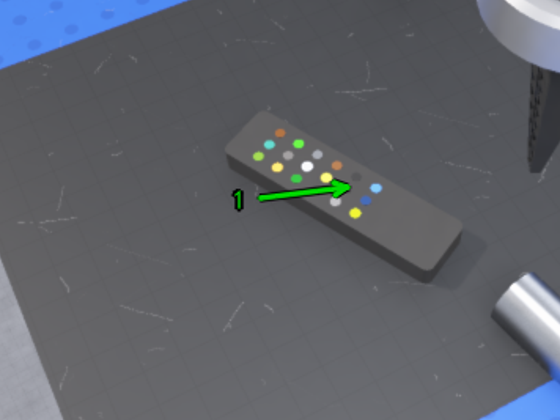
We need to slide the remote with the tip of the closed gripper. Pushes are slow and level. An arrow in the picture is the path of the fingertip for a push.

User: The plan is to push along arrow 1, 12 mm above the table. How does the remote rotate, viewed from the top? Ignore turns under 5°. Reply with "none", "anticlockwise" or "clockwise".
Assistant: clockwise
